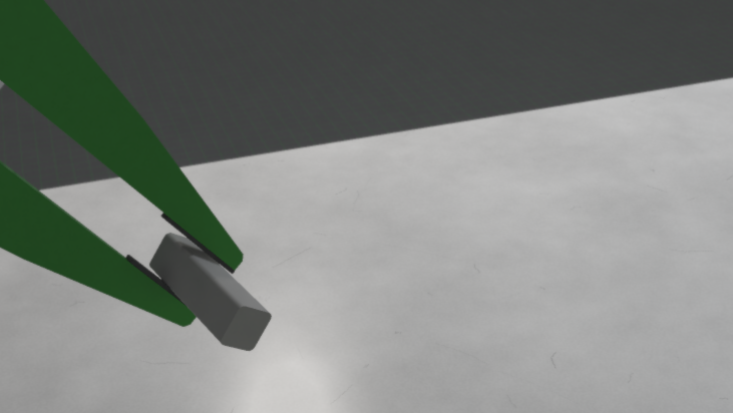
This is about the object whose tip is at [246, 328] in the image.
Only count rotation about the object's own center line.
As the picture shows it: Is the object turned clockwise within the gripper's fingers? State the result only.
No
